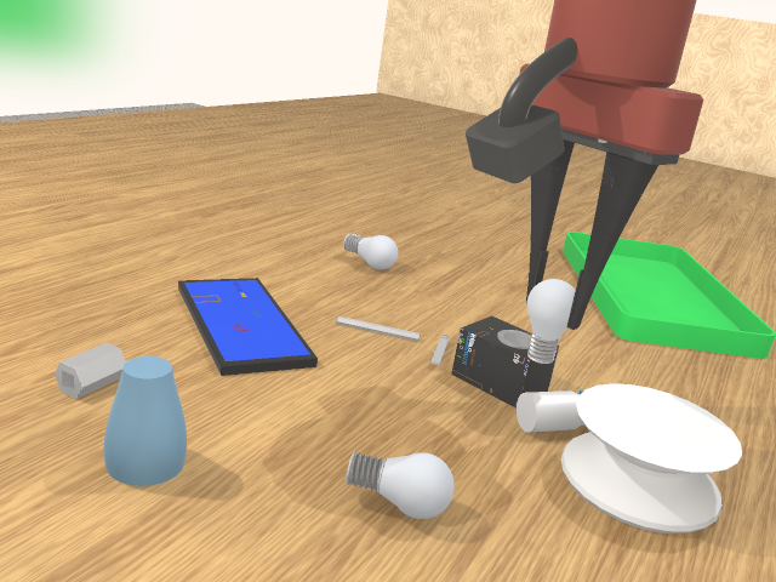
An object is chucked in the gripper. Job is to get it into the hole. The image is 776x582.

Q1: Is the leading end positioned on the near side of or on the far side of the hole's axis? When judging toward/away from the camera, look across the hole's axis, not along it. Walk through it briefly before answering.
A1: Leading end at (540, 357), hole at (517, 338)
Gap along the axis ≈ 0.3 mm
Pushed straight in, it lands at (540, 358)
Its miss has a component of 14.2 px to the near side
Scale that way ≈ 0.63 px/mm
Offset = 14.2 / 0.63 = 22.5 mm
Answer: Near side
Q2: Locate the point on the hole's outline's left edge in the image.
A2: (503, 335)
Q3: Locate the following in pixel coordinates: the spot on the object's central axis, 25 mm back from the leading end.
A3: (549, 321)
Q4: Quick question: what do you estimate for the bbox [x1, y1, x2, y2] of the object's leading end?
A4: [528, 352, 552, 363]
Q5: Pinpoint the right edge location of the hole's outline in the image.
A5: (530, 341)
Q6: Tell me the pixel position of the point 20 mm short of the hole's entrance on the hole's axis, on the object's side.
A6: (523, 310)
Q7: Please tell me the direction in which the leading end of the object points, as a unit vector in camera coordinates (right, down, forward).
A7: [-0.13, 0.92, 0.37]
